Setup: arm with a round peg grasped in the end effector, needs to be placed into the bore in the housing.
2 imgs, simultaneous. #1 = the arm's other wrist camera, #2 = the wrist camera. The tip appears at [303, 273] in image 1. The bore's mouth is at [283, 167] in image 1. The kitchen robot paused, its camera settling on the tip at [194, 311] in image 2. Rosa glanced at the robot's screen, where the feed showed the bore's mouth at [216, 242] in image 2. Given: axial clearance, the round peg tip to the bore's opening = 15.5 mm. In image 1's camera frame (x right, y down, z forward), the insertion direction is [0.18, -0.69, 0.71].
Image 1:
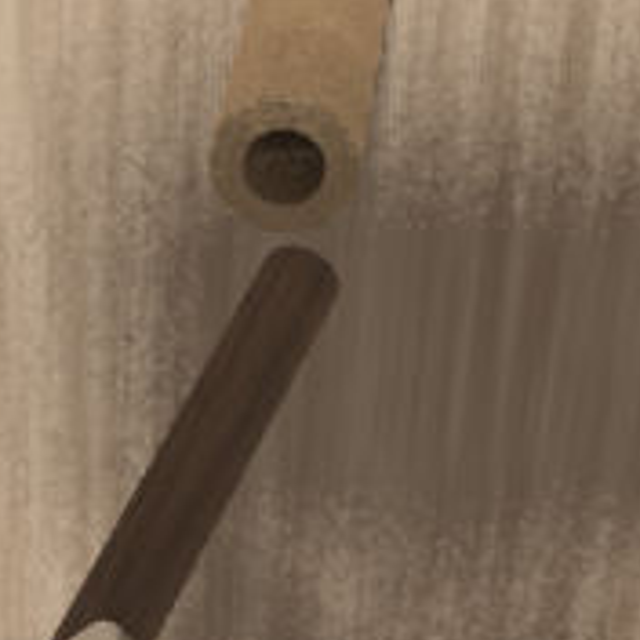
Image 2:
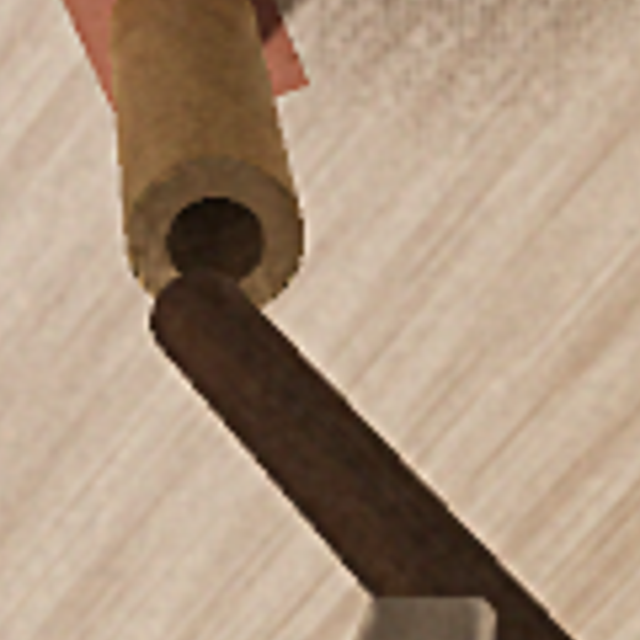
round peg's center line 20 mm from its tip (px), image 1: [208, 447]
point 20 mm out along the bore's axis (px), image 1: [257, 296]
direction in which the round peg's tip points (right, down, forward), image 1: [0.40, -0.75, 0.52]
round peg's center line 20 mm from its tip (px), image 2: [317, 449]
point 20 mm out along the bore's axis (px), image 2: [235, 371]
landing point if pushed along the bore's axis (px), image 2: [181, 215]
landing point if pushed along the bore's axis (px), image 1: [321, 174]

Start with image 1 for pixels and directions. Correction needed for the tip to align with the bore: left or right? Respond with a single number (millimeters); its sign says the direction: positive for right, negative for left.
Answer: -3.1

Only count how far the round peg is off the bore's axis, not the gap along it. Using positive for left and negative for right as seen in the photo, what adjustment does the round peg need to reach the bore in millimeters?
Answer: +3.1 mm

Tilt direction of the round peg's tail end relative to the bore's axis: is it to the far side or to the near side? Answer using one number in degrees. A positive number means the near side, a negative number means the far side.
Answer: -12.0

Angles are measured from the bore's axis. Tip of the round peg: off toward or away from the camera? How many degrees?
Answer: Toward, 12.0°

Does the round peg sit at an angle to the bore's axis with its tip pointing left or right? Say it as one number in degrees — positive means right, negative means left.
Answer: 12.8

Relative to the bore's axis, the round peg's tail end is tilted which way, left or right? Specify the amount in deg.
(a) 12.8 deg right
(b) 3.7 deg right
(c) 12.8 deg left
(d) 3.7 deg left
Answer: c

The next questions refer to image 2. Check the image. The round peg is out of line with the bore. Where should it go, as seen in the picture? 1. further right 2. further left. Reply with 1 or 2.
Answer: 1

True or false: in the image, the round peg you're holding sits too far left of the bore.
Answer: True
